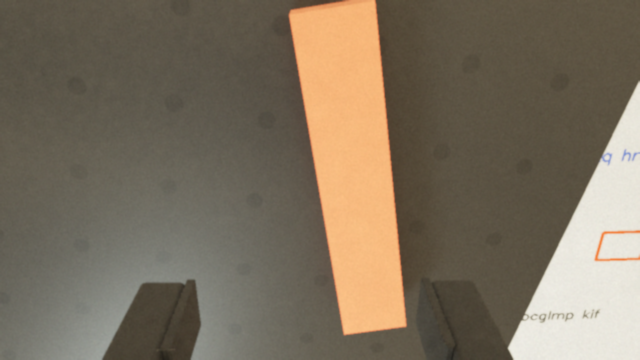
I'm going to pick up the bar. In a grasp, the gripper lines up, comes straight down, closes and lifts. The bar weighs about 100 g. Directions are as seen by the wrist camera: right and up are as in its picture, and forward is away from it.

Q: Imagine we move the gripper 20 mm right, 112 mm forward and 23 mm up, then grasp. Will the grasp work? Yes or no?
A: Yes
